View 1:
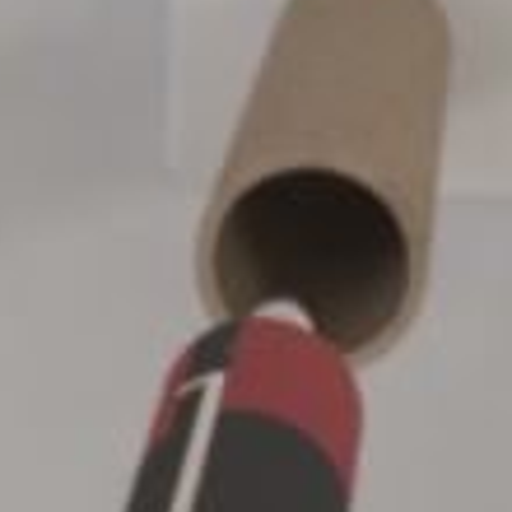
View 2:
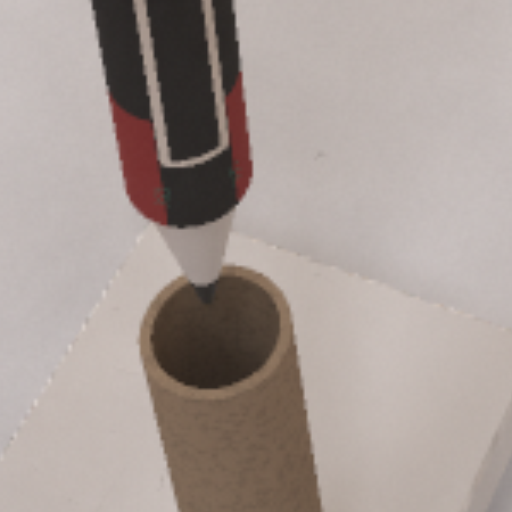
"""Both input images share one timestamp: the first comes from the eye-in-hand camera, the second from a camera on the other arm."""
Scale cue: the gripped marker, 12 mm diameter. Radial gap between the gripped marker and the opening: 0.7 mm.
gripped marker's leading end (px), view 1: (287, 303)
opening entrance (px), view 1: (311, 264)
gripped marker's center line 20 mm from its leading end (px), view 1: (264, 404)
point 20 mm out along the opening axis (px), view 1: (291, 347)
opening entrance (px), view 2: (215, 330)
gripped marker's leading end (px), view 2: (207, 299)
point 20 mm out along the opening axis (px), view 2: (193, 218)
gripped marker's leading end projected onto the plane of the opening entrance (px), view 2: (215, 341)
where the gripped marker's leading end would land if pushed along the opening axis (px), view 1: (294, 272)
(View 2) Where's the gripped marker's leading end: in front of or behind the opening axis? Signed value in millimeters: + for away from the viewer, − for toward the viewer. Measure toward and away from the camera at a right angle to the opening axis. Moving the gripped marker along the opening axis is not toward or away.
-1.2
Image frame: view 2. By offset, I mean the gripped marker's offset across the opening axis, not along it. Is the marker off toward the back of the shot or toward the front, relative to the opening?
Toward the front
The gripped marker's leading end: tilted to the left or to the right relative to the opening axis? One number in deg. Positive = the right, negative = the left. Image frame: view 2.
-2
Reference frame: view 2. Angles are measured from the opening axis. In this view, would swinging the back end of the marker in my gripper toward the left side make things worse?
No
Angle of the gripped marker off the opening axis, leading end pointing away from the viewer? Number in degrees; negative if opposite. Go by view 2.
1
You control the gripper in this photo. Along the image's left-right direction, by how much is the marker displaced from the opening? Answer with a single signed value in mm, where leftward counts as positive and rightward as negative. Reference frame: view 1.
+1.0 mm
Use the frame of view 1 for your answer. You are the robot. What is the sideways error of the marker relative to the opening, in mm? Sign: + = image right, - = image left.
-1.0 mm
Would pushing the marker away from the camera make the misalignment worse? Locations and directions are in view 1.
Yes
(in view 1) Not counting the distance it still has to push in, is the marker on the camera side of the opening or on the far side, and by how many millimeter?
On the far side, 0.8 mm.
